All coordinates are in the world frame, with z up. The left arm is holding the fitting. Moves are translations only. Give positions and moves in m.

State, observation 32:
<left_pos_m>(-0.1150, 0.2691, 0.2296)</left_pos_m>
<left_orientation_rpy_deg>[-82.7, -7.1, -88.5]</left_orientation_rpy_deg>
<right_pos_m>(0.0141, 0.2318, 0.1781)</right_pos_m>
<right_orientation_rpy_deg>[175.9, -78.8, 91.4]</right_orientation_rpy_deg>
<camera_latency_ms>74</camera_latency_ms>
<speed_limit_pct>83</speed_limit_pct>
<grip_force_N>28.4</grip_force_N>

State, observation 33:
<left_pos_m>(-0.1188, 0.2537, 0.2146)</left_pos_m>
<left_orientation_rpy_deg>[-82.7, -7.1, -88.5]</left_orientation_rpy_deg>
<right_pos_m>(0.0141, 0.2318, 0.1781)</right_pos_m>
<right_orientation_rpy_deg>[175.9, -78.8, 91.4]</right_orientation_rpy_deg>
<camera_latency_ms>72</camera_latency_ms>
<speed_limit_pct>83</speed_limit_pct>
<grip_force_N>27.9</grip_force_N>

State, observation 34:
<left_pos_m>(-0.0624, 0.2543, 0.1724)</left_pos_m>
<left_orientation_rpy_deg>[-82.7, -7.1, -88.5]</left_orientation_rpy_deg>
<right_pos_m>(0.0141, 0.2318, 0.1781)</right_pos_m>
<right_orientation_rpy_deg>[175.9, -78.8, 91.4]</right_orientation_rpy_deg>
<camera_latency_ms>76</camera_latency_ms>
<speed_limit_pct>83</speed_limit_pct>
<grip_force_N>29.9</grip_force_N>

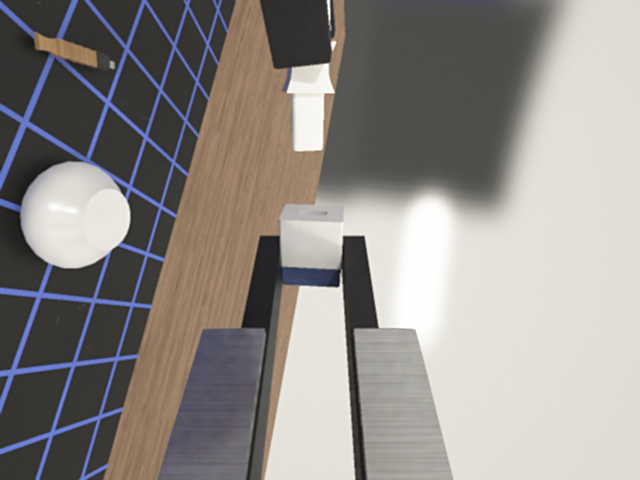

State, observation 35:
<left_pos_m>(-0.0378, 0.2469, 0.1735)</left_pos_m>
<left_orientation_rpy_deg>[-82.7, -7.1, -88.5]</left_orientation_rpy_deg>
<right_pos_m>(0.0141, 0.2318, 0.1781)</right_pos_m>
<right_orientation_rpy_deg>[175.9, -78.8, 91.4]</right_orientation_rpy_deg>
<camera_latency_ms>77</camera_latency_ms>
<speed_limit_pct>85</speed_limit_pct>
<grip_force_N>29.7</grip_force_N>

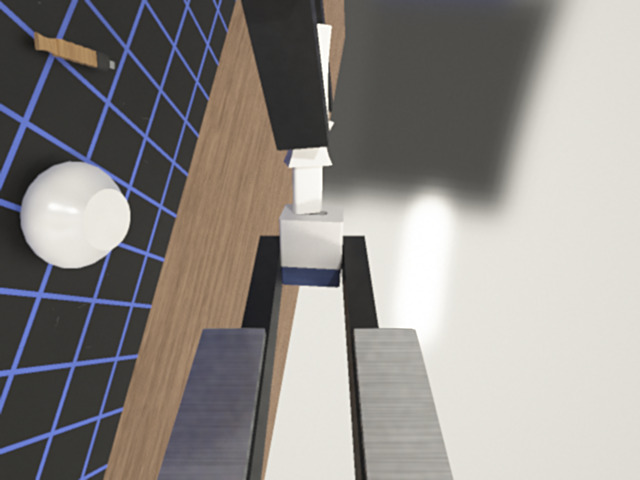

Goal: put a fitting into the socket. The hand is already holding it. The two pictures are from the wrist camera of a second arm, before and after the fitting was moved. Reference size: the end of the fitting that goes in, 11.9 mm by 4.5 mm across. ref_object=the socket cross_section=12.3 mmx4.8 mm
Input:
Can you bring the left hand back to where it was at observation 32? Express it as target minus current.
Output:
(-0.0772, 0.0222, 0.0561)
